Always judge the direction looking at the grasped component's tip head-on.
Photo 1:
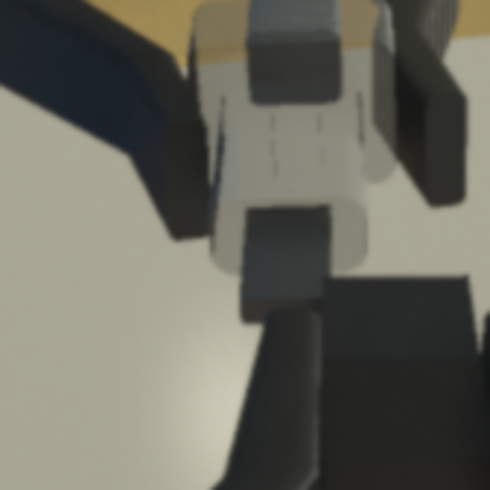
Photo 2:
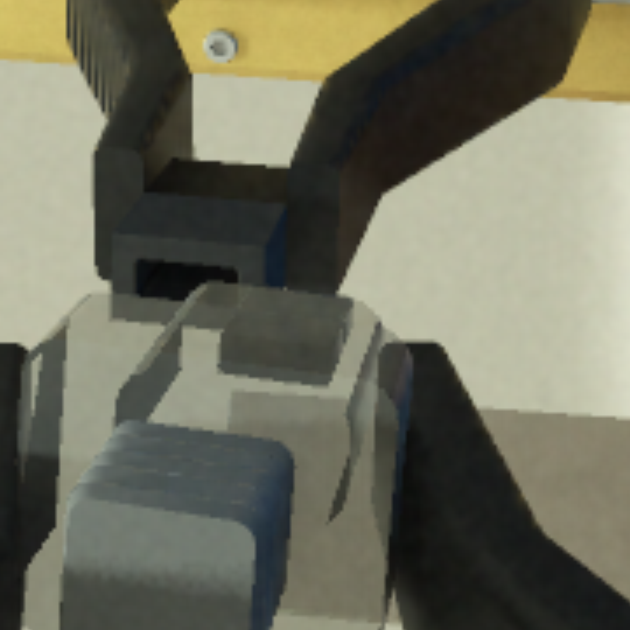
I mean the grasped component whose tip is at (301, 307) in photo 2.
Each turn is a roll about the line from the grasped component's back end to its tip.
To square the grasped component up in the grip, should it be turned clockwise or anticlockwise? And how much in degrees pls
3.6° clockwise
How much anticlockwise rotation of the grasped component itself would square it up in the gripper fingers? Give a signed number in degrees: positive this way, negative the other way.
-3.6
